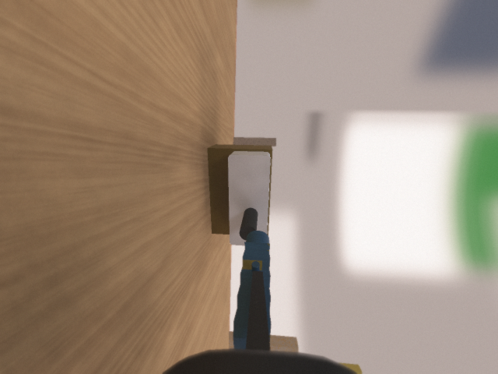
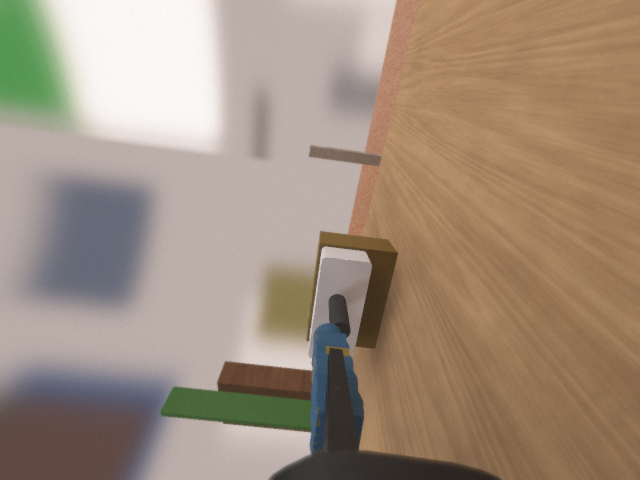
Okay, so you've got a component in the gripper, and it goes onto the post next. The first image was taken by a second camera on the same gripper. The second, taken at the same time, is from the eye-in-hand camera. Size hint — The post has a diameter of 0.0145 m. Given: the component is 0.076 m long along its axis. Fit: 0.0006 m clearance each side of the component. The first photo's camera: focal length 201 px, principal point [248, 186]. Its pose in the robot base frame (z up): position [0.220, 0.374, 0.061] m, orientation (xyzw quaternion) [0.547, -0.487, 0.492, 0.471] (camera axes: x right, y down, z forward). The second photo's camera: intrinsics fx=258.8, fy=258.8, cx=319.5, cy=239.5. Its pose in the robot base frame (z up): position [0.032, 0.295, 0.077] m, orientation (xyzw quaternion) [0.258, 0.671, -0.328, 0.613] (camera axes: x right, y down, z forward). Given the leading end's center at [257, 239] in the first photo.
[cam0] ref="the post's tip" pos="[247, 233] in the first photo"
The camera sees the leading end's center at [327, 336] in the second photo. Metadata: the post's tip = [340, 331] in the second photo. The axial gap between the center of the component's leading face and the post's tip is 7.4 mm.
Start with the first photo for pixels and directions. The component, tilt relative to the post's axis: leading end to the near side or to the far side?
near side
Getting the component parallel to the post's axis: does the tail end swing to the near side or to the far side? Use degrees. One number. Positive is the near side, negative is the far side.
11
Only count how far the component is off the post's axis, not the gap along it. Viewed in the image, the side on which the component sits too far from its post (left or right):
Right
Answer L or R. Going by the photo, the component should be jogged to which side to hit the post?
L
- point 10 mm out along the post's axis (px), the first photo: [246, 239]
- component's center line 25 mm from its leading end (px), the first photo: [256, 264]
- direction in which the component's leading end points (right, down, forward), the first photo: [0.08, -0.48, 0.87]
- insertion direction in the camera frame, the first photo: [0.08, -0.31, 0.95]
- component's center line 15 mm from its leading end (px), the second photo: [328, 348]
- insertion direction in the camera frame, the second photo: [0.01, -0.31, 0.95]
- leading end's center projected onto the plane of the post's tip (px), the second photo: [327, 329]
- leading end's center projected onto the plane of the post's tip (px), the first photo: [258, 234]
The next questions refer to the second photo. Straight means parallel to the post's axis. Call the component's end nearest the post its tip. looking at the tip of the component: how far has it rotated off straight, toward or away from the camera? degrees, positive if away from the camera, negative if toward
+11°
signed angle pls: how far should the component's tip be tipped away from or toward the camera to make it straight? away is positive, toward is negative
-11°
